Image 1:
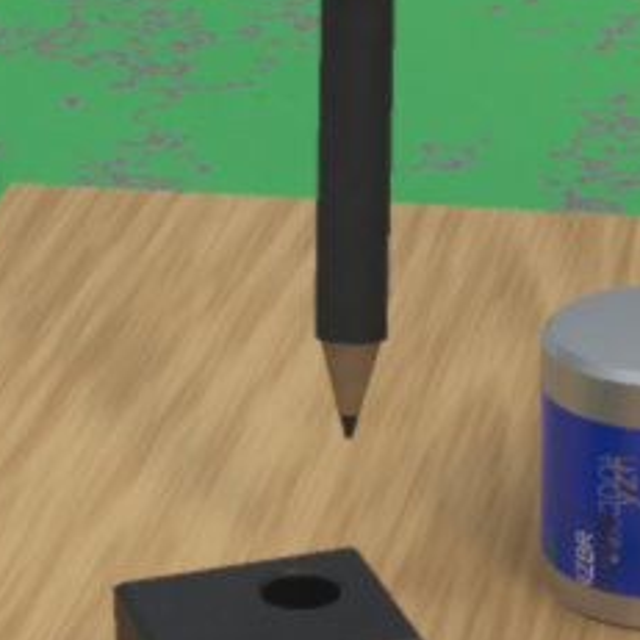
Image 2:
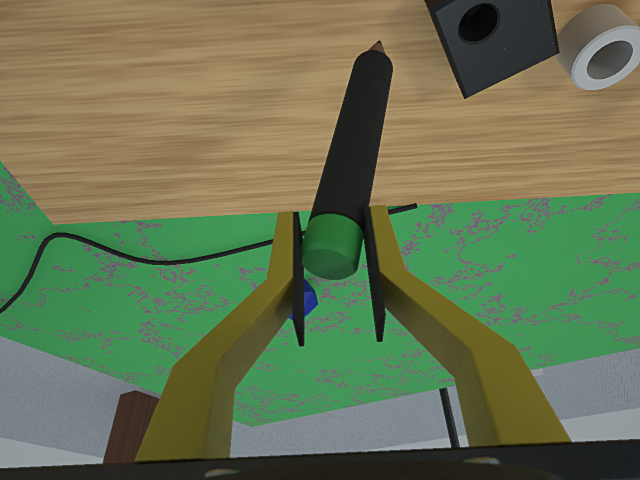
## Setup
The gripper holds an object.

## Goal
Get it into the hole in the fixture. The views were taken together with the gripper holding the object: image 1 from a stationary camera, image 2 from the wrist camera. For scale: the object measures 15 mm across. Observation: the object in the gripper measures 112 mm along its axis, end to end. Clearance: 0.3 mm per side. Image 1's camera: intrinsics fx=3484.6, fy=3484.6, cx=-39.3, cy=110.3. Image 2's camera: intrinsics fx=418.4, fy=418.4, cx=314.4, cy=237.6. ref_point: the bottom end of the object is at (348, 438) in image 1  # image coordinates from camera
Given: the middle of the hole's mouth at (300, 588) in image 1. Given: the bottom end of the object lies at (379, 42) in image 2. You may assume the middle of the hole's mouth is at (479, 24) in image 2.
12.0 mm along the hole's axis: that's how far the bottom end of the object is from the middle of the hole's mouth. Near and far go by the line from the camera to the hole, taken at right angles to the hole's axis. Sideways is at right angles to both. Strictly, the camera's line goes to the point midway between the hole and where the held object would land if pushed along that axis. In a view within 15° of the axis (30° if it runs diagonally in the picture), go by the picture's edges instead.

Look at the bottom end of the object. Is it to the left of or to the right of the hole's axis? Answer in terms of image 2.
left

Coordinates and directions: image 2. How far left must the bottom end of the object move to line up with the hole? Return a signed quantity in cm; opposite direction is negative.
-3.75

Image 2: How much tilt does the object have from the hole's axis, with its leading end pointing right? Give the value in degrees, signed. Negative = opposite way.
12
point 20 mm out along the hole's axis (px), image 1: (298, 496)
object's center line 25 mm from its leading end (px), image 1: (351, 318)
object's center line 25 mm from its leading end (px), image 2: (371, 75)
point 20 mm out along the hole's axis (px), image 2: (492, 47)
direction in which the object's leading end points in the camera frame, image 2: [0.21, -0.77, 0.60]
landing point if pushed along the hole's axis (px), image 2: (375, 28)
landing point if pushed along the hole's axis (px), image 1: (349, 491)
